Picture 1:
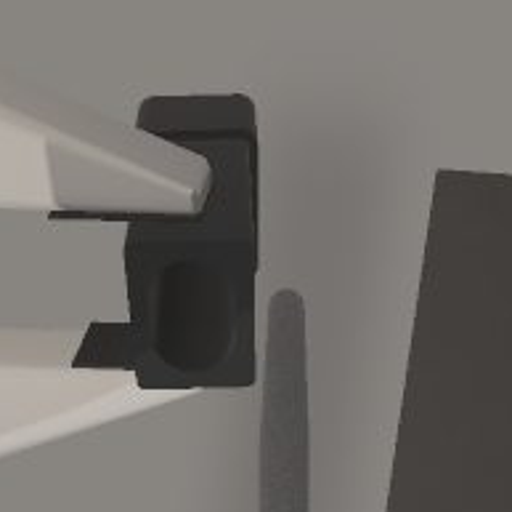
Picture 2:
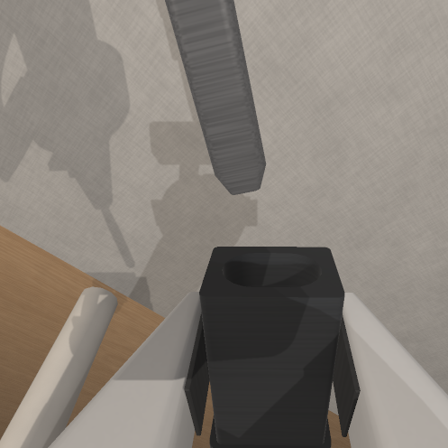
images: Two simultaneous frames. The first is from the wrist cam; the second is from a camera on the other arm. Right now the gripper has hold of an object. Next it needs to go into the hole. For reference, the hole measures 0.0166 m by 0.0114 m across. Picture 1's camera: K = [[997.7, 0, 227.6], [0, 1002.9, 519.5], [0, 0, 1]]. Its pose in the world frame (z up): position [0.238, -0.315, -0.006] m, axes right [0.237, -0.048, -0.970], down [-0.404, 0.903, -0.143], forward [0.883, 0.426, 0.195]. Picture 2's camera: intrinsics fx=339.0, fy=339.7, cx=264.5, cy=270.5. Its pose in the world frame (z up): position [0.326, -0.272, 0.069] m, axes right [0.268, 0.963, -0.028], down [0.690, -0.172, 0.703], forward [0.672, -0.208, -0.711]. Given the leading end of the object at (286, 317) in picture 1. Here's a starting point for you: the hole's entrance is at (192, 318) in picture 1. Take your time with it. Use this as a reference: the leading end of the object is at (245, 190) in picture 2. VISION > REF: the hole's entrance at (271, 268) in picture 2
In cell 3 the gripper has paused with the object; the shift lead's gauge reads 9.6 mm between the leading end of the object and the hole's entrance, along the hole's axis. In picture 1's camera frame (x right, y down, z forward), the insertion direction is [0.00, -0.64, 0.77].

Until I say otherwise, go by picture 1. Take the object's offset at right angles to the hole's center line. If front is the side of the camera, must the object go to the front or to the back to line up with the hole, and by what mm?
To the back, 4.9 mm.

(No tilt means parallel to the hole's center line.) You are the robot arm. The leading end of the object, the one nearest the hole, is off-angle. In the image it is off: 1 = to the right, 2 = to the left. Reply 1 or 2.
1

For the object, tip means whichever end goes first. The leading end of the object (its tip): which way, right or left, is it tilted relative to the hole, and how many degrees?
Right, 3°

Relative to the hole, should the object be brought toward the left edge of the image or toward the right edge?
It should be brought toward the left edge.

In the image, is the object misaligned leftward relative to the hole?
No

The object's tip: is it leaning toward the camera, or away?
away

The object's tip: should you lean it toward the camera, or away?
toward
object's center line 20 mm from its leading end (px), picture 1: (285, 376)
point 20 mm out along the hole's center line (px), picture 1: (188, 401)
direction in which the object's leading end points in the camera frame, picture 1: [0.06, -0.48, 0.88]
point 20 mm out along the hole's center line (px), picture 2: (273, 142)
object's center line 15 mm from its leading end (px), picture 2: (224, 101)
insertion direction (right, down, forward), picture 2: [0.00, 0.86, 0.51]
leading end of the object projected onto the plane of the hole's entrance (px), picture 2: (246, 238)
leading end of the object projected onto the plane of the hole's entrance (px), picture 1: (283, 281)
